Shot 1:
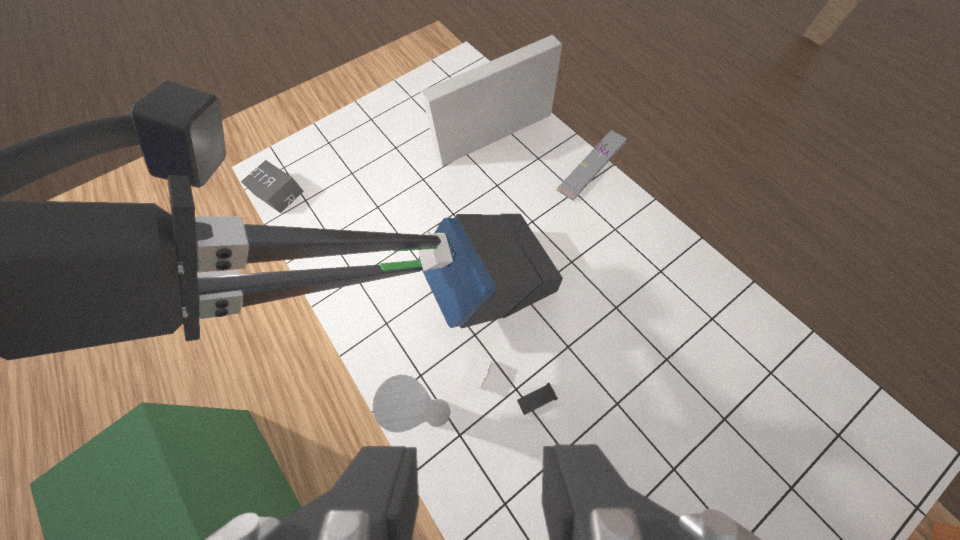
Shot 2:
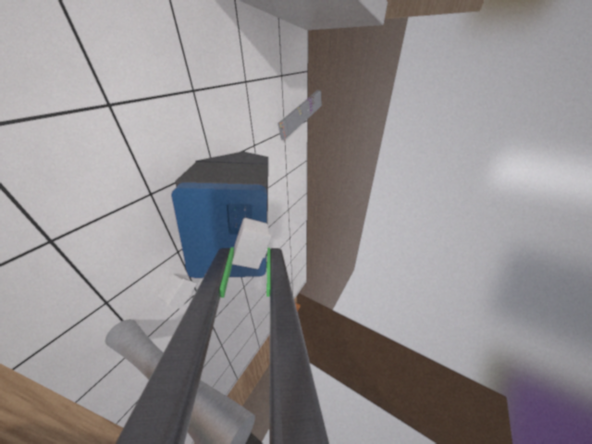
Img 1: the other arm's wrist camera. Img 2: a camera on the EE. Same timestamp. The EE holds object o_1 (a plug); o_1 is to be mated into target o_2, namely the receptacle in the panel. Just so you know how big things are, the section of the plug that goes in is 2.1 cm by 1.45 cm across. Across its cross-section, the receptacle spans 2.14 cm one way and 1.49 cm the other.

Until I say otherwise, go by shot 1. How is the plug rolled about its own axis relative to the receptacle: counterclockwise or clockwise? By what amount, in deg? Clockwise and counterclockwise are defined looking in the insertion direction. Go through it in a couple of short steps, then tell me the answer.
Across its leading end, its midline runs from (439,236) to (447,265)
Matched to the receptacle, that would run from (436,238) to (449,262)
So it's rolled about 18° clockwise
So: 18° clockwise
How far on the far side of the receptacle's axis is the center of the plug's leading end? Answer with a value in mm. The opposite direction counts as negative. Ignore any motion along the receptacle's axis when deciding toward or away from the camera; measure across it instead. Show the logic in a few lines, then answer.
Shot 1: leading end at (443,250), receptacle at (446,250)
Shot 2: leading end at (251,235), receptacle at (240,219)
Let g be the gap along the axis, d the offset away from shot 1's camera, and s the offset downward in shot 1
s ≈ 0.1 mm
In shot 1 it looks 2.6 mm out along the axis: 0.8 g + 0.6 d = 2.6
In shot 2 it looks 8.2 mm across the axis (right is positive): -0.92 d - 0.38 s = 8.2
Solving: g = 10.0 mm, d = -9.0 mm
So: -9.0
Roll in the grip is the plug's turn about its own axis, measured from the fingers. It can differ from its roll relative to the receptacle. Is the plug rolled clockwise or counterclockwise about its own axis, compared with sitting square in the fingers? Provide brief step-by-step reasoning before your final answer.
Across its leading end, its midline runs from (439,236) to (447,265)
Square in the fingers, that would run from (436,238) to (449,262)
So it's rolled about 18° clockwise
So: Clockwise
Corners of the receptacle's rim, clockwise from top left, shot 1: (445,232), (457,255), (448,268), (436,245)
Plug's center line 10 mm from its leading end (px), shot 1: (431,251)
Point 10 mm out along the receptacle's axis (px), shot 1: (435,251)
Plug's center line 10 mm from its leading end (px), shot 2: (251,245)
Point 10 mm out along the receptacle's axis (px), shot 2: (238,227)
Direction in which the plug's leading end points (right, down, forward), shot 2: [-0.16, -0.50, 0.85]
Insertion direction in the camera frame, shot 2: [-0.11, -0.48, 0.87]
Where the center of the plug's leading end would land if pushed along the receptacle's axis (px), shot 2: (252,227)
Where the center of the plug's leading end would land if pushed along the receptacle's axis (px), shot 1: (454,249)
